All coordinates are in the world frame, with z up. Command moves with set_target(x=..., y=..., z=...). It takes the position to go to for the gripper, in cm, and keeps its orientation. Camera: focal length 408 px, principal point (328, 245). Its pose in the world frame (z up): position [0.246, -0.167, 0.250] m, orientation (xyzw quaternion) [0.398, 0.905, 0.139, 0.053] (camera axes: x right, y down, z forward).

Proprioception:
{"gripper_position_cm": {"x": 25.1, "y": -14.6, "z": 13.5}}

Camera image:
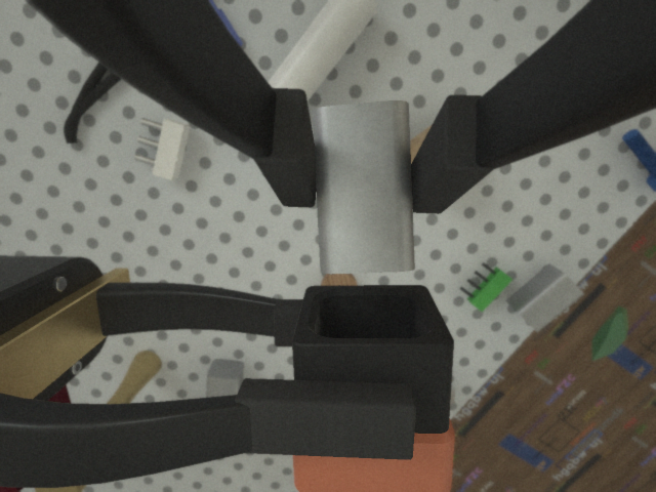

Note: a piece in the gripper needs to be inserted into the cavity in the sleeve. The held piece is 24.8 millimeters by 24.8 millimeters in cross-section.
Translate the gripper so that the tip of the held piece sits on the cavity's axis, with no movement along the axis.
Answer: set_target(x=25.1, y=-14.6, z=13.9)
